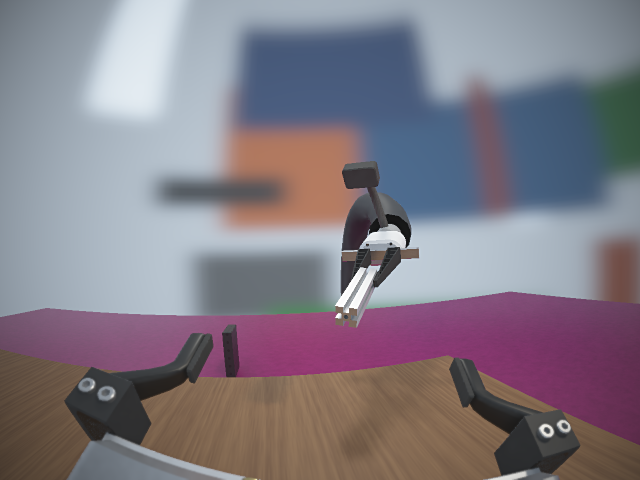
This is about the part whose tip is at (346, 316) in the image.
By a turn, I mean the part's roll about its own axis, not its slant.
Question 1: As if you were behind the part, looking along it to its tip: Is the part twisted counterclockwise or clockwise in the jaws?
counterclockwise
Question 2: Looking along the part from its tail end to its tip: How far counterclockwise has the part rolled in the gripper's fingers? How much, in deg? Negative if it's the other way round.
7
